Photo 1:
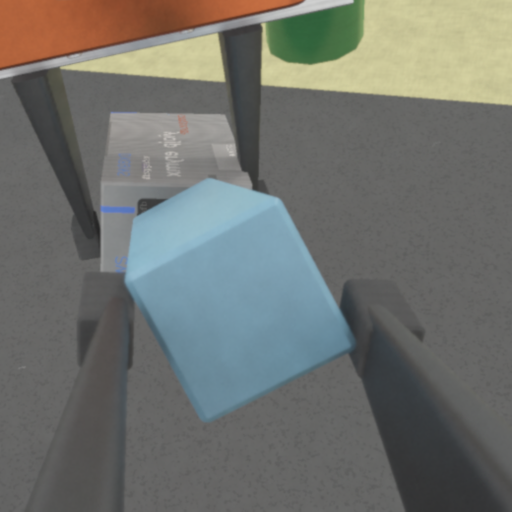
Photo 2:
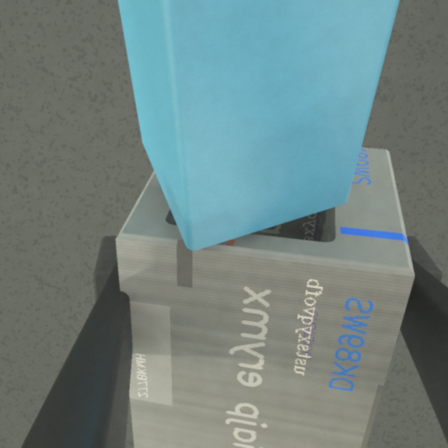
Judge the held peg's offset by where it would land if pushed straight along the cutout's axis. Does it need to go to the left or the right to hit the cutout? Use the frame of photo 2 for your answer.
right
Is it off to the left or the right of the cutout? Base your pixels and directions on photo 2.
left
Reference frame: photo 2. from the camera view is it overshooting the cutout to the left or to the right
to the left
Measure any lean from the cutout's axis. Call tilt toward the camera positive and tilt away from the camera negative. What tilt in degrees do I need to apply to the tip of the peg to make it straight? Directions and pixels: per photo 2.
+19.4°
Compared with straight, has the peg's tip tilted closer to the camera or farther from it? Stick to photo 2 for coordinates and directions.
Farther from the camera.
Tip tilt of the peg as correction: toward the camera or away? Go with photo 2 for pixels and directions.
As correction, the tip should be tilted 19.4° toward the camera.
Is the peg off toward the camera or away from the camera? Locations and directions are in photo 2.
toward the camera
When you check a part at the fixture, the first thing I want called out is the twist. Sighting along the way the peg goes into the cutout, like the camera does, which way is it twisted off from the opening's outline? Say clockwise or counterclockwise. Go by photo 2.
counterclockwise
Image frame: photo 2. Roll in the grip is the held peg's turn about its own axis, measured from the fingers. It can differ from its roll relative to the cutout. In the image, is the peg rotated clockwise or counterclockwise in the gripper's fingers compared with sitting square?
counterclockwise
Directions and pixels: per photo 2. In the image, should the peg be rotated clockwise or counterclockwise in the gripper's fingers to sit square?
clockwise
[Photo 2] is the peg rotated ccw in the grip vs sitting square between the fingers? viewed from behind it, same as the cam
yes
